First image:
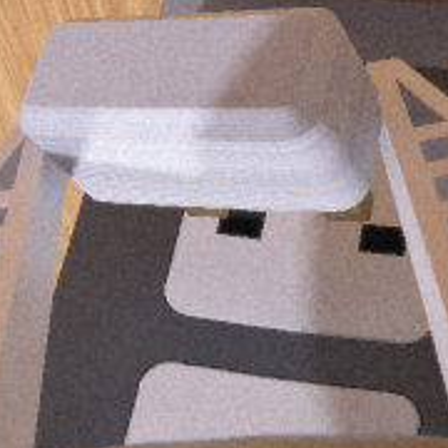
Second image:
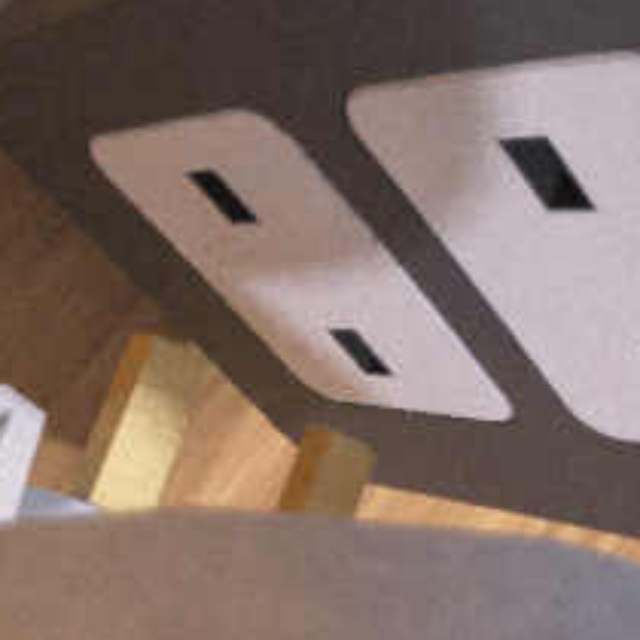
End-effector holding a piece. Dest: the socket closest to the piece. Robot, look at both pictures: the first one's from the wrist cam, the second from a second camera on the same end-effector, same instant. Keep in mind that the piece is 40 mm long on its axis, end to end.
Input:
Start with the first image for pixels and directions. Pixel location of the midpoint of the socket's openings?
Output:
(311, 231)
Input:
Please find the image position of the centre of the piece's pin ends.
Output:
(280, 208)
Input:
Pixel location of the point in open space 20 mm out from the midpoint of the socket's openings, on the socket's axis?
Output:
(303, 176)
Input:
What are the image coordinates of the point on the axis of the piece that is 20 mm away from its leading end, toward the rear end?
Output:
(226, 143)
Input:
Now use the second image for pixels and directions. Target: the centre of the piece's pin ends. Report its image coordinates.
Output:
(263, 392)
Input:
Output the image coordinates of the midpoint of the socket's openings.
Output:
(294, 277)
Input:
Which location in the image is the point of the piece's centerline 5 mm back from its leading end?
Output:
(243, 441)
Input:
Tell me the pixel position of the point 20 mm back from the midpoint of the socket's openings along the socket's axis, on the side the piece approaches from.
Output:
(175, 440)
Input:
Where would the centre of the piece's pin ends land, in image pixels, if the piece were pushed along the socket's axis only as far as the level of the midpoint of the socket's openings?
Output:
(327, 303)
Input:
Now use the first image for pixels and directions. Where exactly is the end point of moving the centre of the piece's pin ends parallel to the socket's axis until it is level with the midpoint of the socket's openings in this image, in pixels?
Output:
(286, 237)
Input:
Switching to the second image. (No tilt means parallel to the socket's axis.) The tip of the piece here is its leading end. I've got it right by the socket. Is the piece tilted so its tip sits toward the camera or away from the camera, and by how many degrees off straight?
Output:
Tip toward the camera, 8°
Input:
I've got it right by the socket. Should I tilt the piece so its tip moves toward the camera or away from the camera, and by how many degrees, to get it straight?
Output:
Tip away from the camera, 8°
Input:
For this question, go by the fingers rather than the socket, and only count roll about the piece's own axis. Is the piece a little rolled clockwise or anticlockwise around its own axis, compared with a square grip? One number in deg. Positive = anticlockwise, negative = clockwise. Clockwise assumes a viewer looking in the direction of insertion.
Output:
-20
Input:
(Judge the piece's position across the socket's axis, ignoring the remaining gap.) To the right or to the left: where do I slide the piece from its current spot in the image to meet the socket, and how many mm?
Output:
To the left, 4.0 mm
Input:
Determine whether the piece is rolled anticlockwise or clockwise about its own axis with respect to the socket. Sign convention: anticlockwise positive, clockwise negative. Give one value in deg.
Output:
-2
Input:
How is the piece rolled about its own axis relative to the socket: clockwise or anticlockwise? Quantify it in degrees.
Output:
clockwise, 2°
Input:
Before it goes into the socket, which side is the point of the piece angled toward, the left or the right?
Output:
It's angled toward the left.
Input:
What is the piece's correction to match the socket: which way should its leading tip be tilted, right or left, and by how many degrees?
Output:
Right, 14 degrees
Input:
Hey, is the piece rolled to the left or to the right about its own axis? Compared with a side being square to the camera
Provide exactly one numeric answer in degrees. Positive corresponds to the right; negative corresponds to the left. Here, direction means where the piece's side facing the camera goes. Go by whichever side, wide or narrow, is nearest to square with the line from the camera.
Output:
36
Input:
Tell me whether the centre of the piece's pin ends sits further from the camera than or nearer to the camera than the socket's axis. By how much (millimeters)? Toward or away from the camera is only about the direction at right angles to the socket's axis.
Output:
further, 0.5 mm
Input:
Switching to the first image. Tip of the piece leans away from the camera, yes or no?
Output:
No
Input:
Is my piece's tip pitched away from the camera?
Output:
No.
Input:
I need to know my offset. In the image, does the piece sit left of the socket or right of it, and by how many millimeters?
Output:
Left of it, 4.0 mm
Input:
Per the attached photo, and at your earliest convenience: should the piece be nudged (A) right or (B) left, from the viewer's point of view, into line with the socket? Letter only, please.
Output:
A
